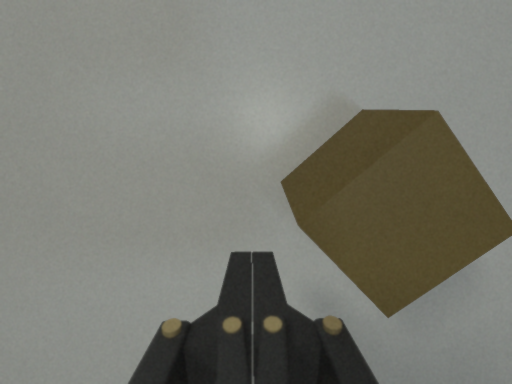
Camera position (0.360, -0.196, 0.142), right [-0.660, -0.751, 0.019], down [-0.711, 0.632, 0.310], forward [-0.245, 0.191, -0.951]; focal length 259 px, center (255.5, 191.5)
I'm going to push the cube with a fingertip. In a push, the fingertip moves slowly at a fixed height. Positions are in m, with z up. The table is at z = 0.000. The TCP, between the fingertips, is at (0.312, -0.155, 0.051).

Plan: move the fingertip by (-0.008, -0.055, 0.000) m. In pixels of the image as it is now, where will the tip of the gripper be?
(375, 198)

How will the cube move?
It slides, and turns clockwise by about 35° (seen from above).

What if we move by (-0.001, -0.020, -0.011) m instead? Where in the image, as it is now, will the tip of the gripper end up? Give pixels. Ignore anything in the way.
(287, 230)

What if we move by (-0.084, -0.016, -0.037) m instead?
(361, 305)
